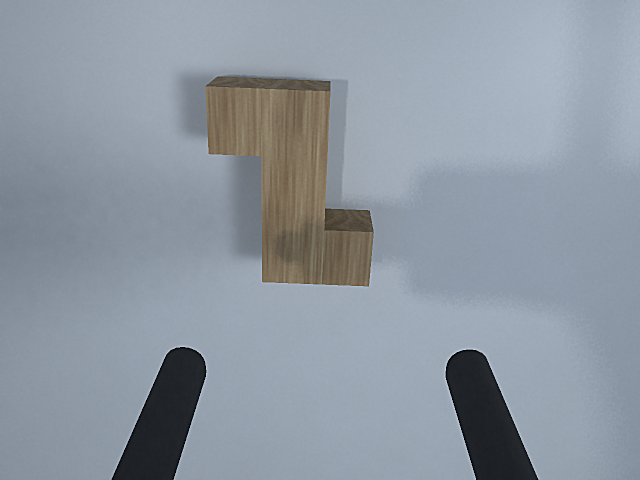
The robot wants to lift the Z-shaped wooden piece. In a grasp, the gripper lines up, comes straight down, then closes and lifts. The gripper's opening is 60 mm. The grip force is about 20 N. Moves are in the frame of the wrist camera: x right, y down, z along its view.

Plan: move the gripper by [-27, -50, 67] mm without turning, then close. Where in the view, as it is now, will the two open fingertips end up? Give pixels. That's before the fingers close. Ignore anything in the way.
[171, 189] and [331, 190]

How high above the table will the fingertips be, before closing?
13 mm

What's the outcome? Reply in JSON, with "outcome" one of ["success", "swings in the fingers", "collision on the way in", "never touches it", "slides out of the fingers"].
{"outcome": "success"}

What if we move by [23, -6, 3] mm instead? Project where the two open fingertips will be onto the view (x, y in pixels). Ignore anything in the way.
[297, 337] and [531, 339]

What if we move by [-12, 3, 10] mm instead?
[170, 367] and [391, 369]

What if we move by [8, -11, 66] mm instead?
[265, 293] and [426, 294]

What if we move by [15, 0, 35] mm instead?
[277, 339] and [467, 340]

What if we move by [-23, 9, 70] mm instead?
[185, 346] and [343, 348]

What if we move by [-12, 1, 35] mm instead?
[193, 343] and [383, 345]

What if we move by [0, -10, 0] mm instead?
[207, 324] and [444, 326]
